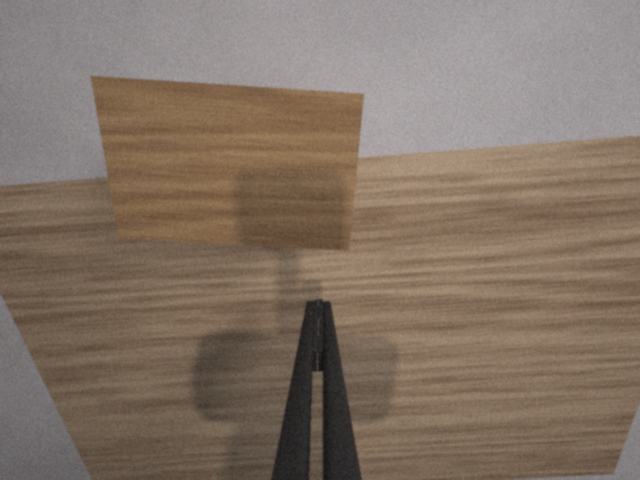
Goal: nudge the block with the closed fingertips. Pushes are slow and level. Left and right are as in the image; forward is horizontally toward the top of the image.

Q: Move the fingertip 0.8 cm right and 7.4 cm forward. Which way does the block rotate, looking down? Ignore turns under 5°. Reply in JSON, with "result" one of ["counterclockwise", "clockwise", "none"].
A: {"result": "counterclockwise"}
